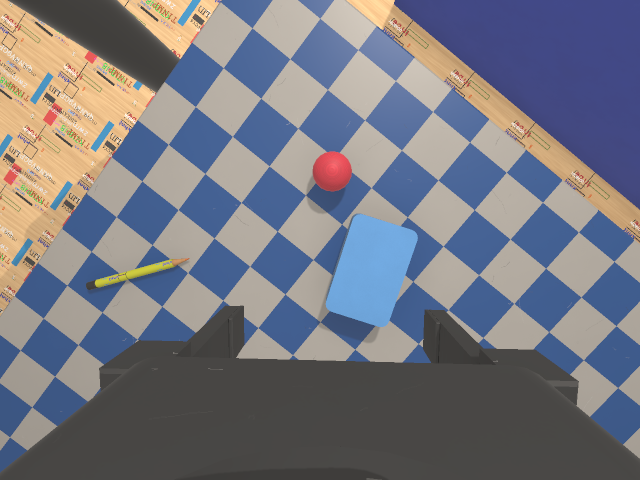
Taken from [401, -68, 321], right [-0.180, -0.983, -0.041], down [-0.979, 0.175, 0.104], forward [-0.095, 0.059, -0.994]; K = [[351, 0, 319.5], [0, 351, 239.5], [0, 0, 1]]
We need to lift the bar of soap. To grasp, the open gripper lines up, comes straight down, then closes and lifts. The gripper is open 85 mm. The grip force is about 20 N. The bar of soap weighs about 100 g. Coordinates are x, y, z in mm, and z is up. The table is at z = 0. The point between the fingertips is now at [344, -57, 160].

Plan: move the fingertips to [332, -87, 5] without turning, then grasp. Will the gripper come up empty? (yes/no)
no

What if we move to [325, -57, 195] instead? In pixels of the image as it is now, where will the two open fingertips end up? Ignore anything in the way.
[230, 402] and [454, 409]

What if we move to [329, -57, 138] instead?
[259, 337] and [417, 341]
